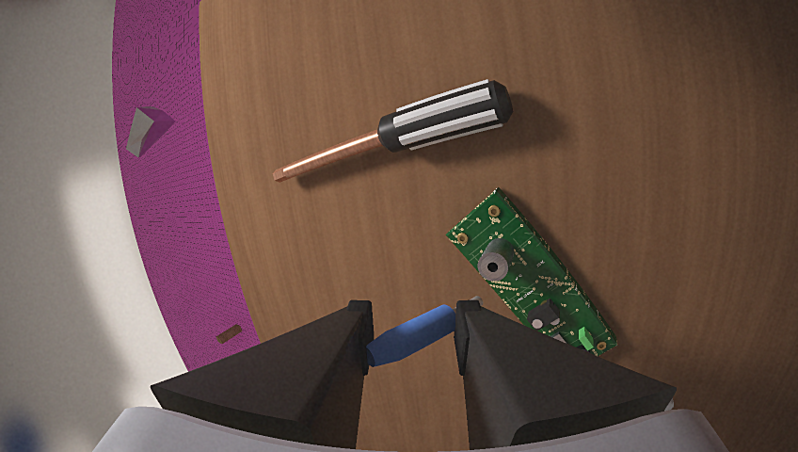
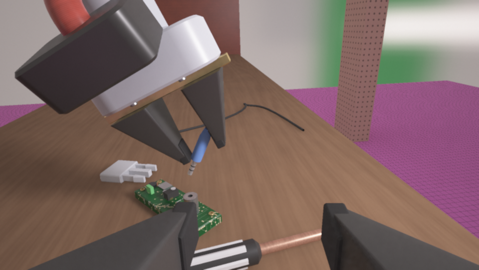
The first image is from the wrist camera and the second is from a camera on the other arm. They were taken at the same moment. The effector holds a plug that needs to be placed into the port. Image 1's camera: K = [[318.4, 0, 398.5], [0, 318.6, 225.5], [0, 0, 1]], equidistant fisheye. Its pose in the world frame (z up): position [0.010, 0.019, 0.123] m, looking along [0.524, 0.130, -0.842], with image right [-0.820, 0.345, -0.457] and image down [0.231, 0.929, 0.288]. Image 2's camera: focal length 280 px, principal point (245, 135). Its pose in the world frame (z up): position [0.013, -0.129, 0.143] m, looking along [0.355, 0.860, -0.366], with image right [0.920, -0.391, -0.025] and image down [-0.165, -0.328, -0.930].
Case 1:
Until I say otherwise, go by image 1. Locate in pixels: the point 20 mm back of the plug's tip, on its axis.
(431, 326)
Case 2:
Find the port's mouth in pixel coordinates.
(492, 267)
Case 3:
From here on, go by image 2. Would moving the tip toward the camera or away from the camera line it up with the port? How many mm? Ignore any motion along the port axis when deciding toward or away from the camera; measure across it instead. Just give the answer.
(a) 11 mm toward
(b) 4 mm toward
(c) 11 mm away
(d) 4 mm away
b
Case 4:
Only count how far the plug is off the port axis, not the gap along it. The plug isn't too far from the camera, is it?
Yes, it is.
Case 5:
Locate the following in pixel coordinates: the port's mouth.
(190, 195)
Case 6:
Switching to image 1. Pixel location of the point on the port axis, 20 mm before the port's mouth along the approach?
(478, 294)
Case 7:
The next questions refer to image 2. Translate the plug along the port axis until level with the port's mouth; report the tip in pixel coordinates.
(191, 192)
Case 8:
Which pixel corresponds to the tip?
(189, 174)
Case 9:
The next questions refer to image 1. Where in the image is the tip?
(479, 300)
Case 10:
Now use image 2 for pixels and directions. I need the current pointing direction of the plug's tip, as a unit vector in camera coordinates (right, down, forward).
[-0.40, 0.85, 0.33]
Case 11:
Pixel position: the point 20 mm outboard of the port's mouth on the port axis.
(187, 172)
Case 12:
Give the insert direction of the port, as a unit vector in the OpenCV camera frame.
[0.03, 0.93, 0.37]
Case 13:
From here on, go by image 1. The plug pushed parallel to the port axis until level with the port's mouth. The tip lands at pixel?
(490, 277)
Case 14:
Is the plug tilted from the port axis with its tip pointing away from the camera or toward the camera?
Toward
